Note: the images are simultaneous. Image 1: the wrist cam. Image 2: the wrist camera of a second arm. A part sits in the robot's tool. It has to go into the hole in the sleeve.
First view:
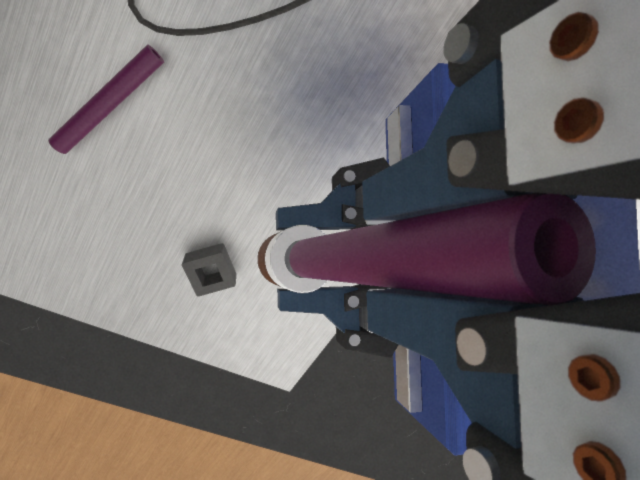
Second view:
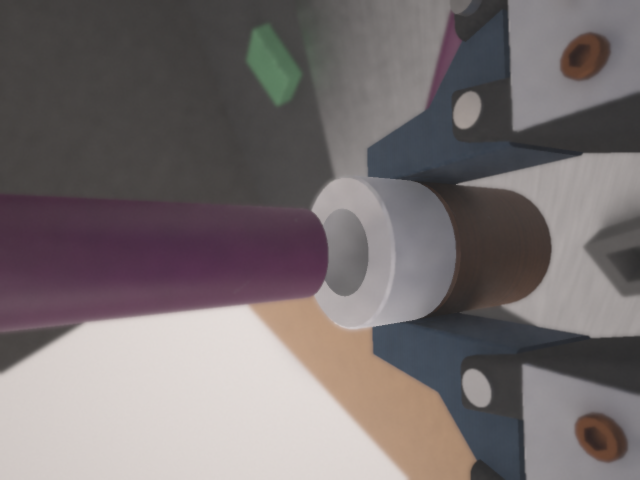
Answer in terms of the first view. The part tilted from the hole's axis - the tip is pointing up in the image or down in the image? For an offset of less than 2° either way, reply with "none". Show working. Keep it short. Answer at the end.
Tip at (308, 258)
50 mm back along its center line: (374, 255)
If it were straight, that would be at (360, 257)
The difference has a component of 1.7 px up in the image
At about 4.37 px/mm, that's 1.7 / 4.37 = 0.4 mm
Its back end leans asin(0.4 / 50) = 0° that way
=> none
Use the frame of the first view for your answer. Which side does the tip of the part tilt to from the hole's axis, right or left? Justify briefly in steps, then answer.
Tip at (308, 258)
50 mm back along its center line: (374, 255)
If it were straight, that would be at (360, 257)
The difference has a component of 14.2 px right
At about 4.07 px/mm, that's 14.2 / 4.07 = 3.5 mm
Its back end leans asin(3.5 / 50) = 4° that way, so its tip points left
=> Left
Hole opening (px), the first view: (303, 258)
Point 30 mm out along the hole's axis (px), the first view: (326, 258)
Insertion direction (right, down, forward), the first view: [-0.27, 0.04, 0.96]
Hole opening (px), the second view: (341, 252)
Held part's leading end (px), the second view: (301, 253)
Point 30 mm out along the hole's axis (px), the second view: (141, 260)
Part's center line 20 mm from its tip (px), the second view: (166, 257)
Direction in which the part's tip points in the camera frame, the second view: [0.81, -0.01, 0.58]
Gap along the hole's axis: 7.3 mm
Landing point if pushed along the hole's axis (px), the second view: (341, 251)
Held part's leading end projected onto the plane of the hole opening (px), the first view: (303, 258)
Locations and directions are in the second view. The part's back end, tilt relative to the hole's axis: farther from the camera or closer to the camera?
Closer
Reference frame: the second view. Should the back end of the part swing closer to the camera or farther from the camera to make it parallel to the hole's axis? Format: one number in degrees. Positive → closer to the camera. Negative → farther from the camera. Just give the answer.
-4
